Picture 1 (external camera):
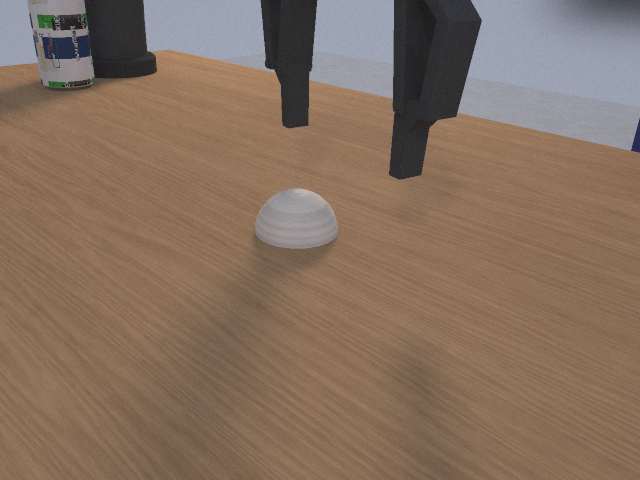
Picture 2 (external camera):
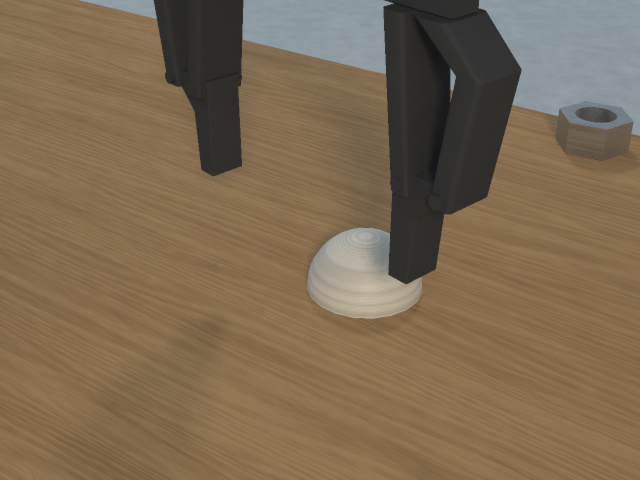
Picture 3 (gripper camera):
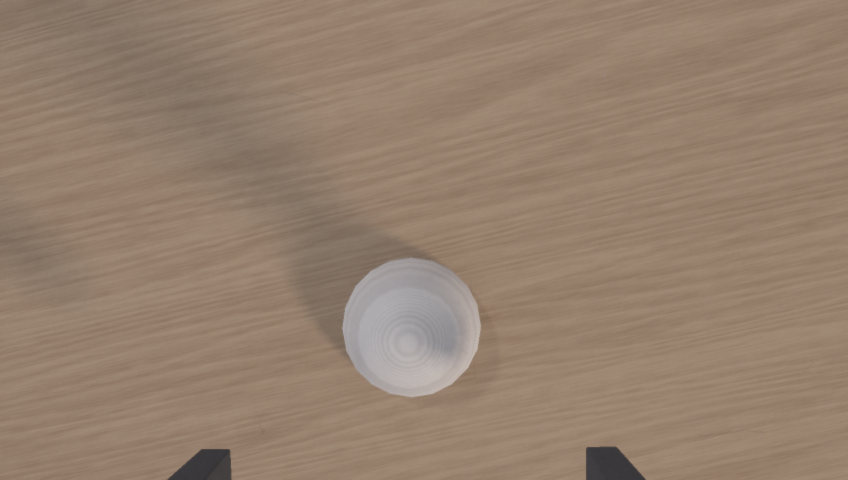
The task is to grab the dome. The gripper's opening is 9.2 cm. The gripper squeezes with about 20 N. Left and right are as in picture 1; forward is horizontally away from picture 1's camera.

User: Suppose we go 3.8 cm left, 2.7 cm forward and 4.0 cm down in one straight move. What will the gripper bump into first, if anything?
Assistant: The dome
